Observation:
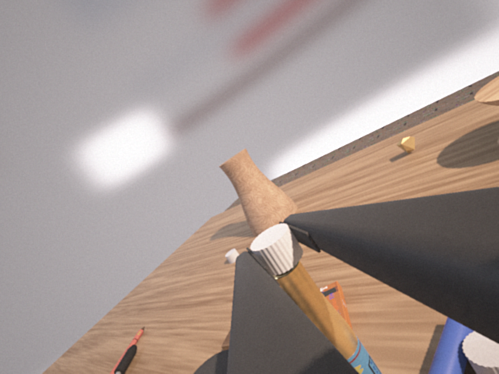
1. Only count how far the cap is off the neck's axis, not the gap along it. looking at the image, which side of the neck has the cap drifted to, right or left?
right

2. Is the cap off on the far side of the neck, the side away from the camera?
No
